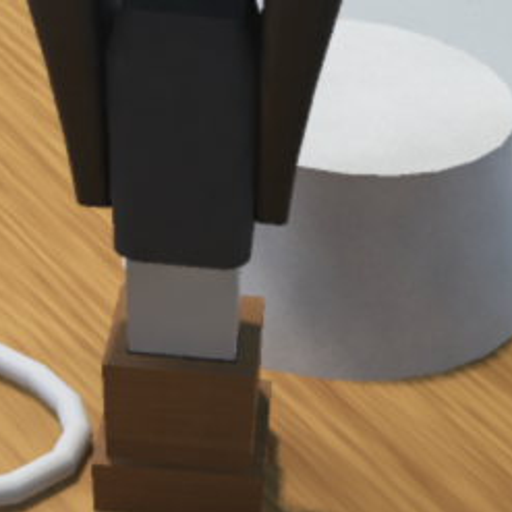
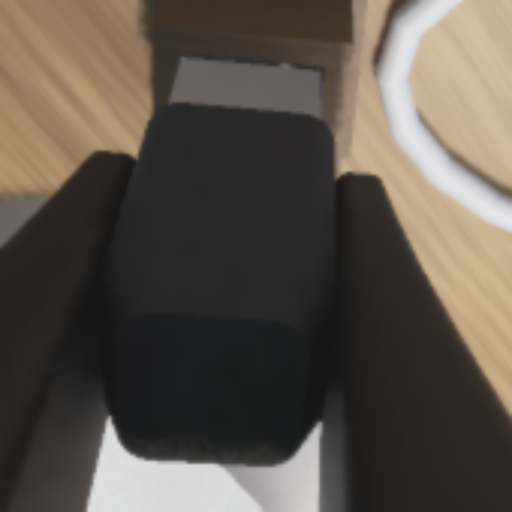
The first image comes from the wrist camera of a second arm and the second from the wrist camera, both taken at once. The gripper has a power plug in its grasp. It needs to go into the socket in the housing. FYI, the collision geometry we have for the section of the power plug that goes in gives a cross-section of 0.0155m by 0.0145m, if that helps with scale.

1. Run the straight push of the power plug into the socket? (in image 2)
Yes. It's lined up and straight, so guide it straight in.
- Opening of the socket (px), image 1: (186, 329)
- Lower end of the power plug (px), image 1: (186, 328)
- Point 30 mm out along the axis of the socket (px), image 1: (187, 140)
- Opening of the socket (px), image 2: (249, 121)
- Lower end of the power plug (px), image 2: (248, 121)
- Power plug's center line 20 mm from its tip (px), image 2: (236, 208)
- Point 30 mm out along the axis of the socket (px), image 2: (229, 261)
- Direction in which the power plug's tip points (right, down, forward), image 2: [-0.07, -0.55, 0.83]
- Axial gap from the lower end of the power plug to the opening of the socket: 0 mm
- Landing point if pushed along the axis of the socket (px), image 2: (248, 120)
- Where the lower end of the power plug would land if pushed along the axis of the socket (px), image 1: (186, 329)
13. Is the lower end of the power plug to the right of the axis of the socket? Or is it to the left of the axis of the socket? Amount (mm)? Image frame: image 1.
0 mm
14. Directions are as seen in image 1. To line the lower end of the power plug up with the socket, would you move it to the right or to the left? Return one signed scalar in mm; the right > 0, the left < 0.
0
